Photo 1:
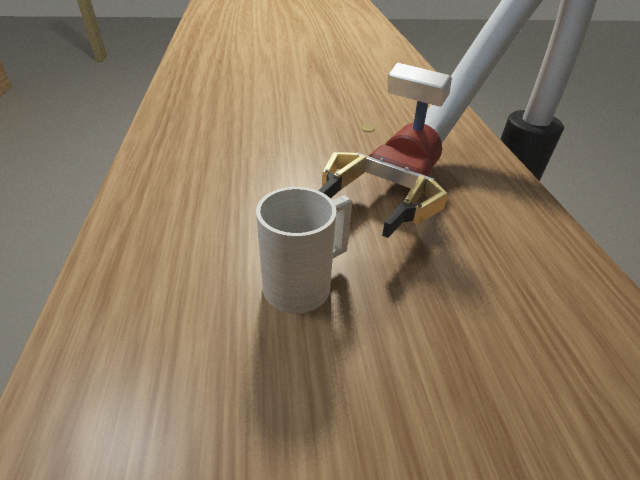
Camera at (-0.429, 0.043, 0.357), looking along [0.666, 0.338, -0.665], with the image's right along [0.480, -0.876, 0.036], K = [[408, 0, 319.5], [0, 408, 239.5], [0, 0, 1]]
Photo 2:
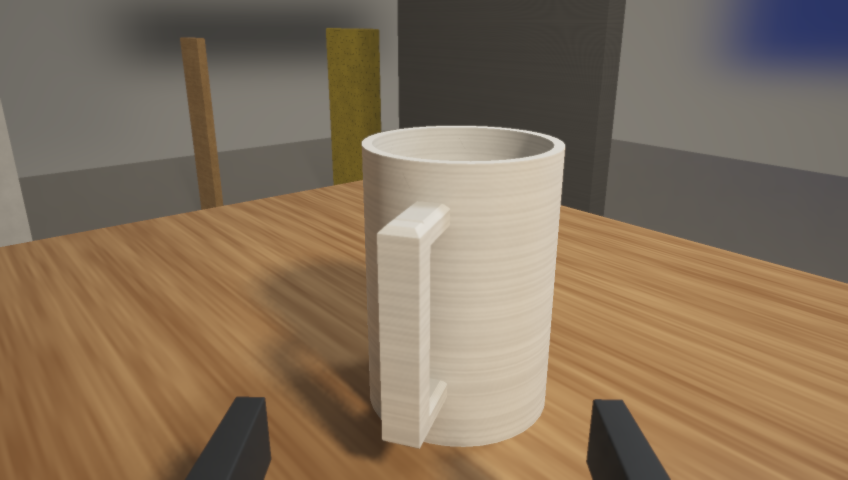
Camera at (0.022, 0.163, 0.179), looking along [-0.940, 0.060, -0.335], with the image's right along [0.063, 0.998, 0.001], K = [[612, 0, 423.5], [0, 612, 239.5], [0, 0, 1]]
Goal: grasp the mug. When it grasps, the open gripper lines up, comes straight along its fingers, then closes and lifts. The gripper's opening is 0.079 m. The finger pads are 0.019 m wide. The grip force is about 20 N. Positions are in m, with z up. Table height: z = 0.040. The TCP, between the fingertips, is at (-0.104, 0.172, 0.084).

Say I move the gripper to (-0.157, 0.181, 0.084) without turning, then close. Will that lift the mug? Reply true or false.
true
